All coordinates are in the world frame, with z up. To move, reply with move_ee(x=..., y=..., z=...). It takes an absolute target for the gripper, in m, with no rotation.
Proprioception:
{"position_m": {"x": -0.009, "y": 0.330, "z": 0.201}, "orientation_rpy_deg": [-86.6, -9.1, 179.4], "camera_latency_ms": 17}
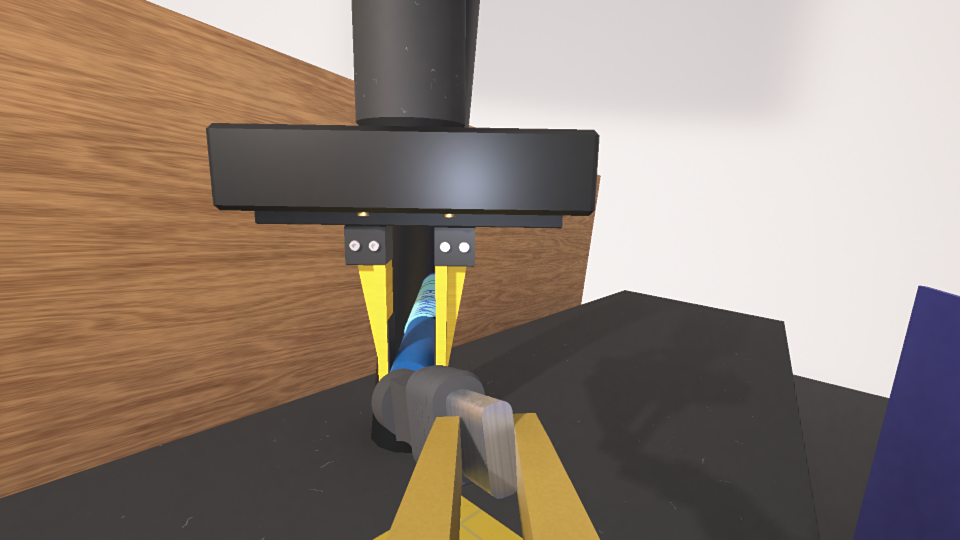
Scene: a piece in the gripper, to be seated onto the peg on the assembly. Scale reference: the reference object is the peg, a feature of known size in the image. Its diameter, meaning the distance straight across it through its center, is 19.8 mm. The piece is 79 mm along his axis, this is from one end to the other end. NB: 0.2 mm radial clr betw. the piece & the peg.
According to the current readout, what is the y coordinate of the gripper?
0.330
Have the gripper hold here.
move_ee(x=-0.009, y=0.330, z=0.201)
